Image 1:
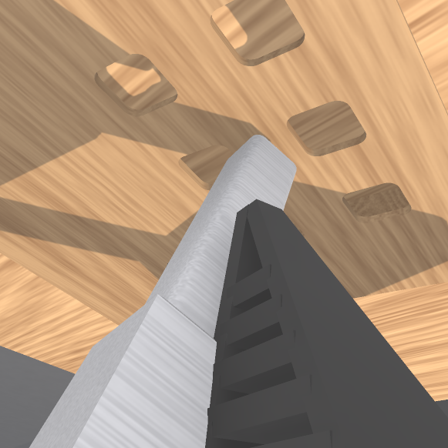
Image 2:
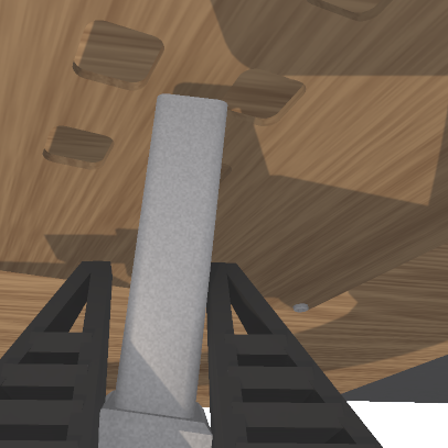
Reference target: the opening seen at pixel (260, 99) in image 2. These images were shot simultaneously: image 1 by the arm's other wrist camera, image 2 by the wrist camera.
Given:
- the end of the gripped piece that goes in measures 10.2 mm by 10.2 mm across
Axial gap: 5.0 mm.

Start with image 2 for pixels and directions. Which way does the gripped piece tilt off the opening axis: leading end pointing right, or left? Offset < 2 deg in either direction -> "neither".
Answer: Right

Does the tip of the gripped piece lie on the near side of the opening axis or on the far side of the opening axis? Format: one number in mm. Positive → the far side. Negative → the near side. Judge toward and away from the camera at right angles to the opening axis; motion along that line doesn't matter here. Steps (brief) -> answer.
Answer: Image 2: leading end at (191,110), opening at (260,99)
Image 1: leading end at (260,166), opening at (214,168)
Let g be the gap along the axis, d the offset away from image 2's camera, and s the offset to the right in image 2
s ≈ -10.8 mm
In image 2 it looks -0.2 mm out along the axis: 0.75 g + 0.66 d + 0.06 s = -0.2
In image 1 it looks 8.2 mm across the axis (right is positive): -0.95 d - 0.32 s = 8.2
Solving: g = 5.0 mm, d = -5.0 mm
=> -5.0

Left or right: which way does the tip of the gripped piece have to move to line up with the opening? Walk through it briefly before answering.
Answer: Leading end at (191,110), opening at (260,99)
Gap along the axis ≈ 5.0 mm
Pushed straight in, it lands at (190,86)
Its miss has a component of 68.6 px left
Scale that way ≈ 6.35 px/mm
Offset = 68.6 / 6.35 = 10.8 mm
=> Right

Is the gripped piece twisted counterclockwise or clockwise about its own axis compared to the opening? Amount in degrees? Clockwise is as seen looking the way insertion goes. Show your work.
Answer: Across its leading end, its midline runs from (157,106) to (225,114)
Matched to the opening, that would run from (159,101) to (221,118)
So it's rolled about 21° counterclockwise
=> 21 deg counterclockwise

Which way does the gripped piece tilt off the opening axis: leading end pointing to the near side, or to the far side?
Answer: Near side

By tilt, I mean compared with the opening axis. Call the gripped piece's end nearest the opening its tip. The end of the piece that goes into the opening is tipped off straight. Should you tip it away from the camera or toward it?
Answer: away
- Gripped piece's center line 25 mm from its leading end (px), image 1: (220,256)
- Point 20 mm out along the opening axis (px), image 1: (200,256)
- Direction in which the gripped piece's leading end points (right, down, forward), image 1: [0.29, -0.48, 0.83]
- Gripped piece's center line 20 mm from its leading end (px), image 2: (174,240)
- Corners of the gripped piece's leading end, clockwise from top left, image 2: (156,92), (229,100), (221,126), (158,118)
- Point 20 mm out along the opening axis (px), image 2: (275,206)
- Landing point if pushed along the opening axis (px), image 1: (262,146)
